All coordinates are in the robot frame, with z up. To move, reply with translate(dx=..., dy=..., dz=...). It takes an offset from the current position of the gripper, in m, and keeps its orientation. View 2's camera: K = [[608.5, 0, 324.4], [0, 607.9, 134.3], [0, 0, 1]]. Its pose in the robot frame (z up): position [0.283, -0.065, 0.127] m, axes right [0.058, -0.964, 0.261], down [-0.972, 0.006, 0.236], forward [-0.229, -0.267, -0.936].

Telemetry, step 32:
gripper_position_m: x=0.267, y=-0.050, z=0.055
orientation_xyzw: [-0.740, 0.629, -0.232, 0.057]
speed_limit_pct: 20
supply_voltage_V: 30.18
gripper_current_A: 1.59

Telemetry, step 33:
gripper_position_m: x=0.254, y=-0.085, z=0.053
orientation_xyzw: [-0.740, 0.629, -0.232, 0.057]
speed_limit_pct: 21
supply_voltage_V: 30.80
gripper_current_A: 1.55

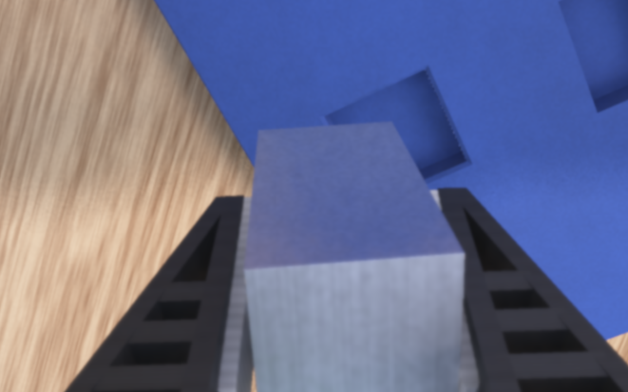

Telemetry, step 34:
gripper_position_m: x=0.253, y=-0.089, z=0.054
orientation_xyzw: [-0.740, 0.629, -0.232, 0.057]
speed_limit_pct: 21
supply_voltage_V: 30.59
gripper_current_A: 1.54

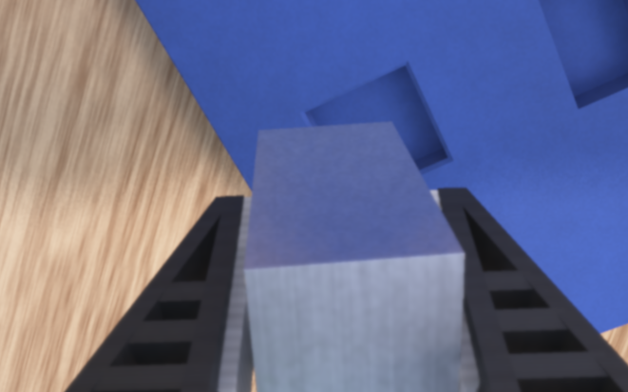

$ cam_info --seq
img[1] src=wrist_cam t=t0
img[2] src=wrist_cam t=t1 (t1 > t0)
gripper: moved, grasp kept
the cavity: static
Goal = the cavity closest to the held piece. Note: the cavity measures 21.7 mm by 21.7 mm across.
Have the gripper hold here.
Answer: translate(dx=0.000, dy=0.000, dz=0.000)
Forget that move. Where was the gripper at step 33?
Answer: x=0.254, y=-0.085, z=0.053
